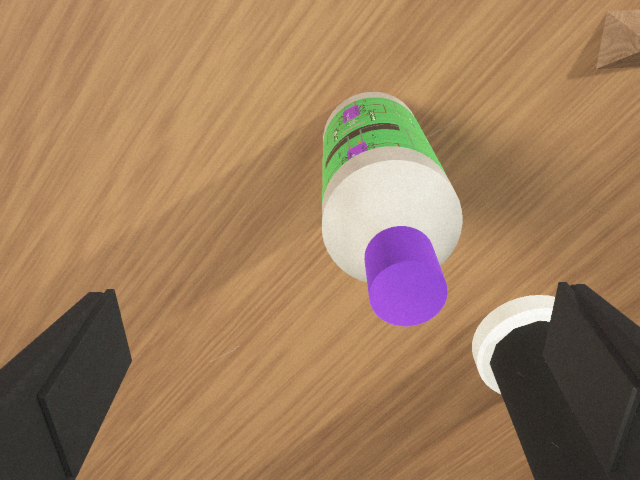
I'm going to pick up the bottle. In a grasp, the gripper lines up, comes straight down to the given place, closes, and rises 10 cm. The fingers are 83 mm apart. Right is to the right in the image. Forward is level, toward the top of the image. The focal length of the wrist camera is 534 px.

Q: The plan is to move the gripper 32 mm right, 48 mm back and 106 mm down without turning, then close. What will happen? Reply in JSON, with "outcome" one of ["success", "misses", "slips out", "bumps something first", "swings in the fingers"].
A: {"outcome": "success"}
